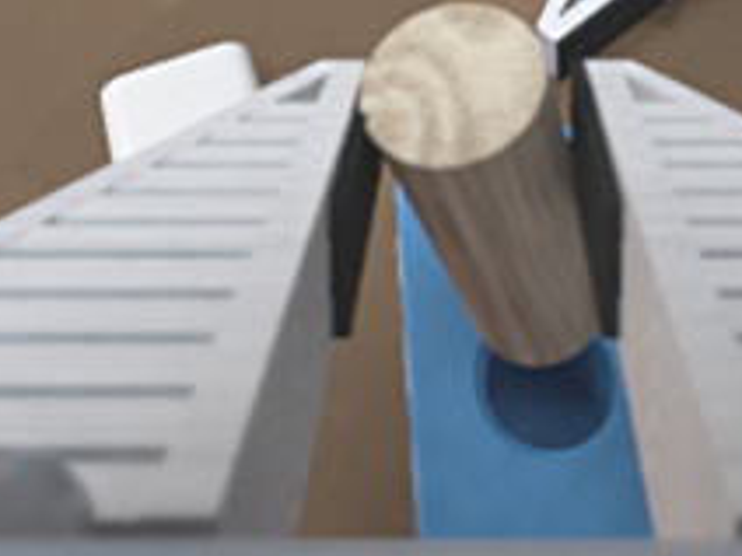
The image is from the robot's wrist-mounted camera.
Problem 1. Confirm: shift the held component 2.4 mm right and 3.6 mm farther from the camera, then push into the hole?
Not yet. That move goes the wrong way. Swing the held component's rear end 11° right and 3° farther from the camera, pivoting on its bottom. Shift the held component 2.4 mm right and 3.6 mm closer to the camera. Then slide it straight in.

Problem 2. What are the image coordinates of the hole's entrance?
(550, 375)

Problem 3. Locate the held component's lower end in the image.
(538, 292)

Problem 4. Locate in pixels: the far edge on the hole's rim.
(555, 309)

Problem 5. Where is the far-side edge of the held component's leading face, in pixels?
(544, 226)

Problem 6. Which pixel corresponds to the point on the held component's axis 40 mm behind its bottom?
(471, 127)

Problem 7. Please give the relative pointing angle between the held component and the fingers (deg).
56°

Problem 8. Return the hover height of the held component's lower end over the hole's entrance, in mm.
16.8 mm

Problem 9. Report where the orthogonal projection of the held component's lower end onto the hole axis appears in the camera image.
(556, 323)

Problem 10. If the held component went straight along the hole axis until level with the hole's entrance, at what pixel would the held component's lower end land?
(535, 345)

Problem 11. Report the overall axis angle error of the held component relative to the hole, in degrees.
11°
